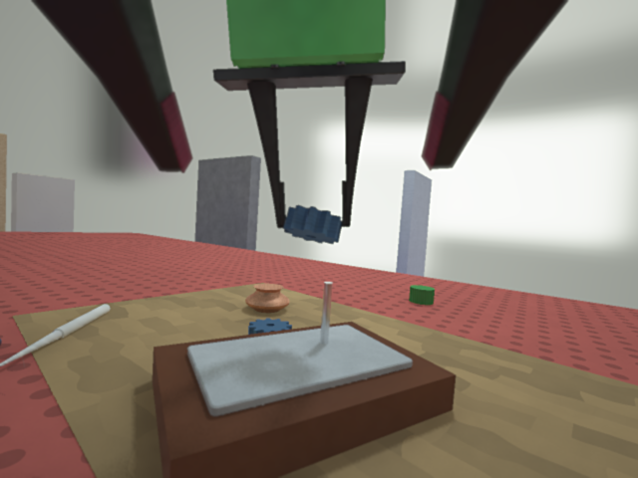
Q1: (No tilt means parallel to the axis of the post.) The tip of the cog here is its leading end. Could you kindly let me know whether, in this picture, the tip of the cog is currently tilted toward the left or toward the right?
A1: The tip is tilted toward the left.
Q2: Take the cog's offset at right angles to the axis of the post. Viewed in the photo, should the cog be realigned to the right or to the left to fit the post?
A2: Right
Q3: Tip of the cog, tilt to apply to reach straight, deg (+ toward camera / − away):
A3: -15°
